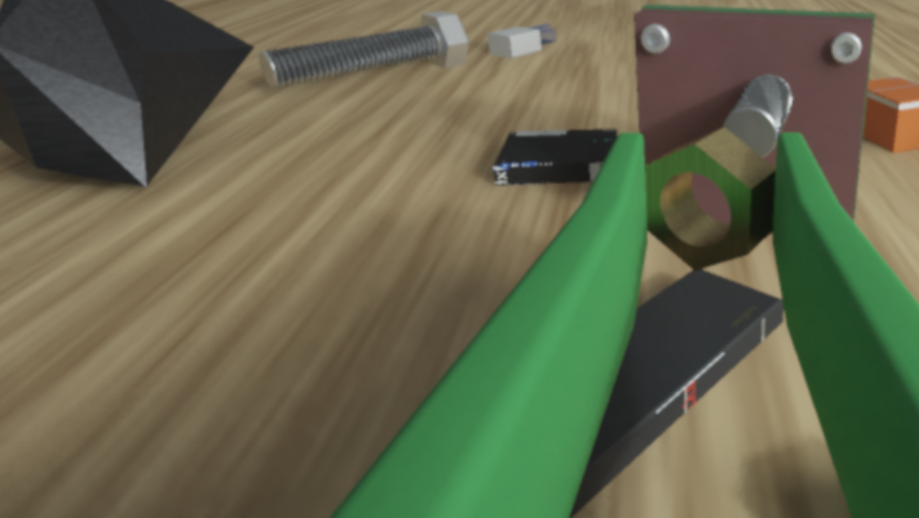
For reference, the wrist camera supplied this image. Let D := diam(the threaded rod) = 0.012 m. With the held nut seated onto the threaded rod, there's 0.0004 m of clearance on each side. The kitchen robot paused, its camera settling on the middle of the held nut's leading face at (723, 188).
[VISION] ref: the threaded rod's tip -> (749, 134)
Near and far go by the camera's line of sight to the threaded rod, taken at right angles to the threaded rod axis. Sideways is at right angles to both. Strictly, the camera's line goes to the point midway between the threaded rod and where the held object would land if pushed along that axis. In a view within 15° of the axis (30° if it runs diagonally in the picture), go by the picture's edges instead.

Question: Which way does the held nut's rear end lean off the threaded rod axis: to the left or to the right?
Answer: Left
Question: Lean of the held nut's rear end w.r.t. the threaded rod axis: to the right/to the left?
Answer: Left
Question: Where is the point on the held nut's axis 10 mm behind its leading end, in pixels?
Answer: (695, 209)
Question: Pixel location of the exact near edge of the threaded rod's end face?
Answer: (761, 111)
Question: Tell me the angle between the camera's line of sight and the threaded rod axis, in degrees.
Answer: 21.3 degrees
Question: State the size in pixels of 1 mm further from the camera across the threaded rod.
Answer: 4.5
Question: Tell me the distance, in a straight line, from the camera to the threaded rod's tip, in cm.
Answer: 14.4 cm
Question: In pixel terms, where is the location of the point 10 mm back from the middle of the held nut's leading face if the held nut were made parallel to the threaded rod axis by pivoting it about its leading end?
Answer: (711, 213)
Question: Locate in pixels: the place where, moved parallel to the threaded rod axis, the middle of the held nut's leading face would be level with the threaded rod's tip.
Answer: (750, 134)
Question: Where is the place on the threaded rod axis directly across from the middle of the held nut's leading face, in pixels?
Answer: (722, 189)
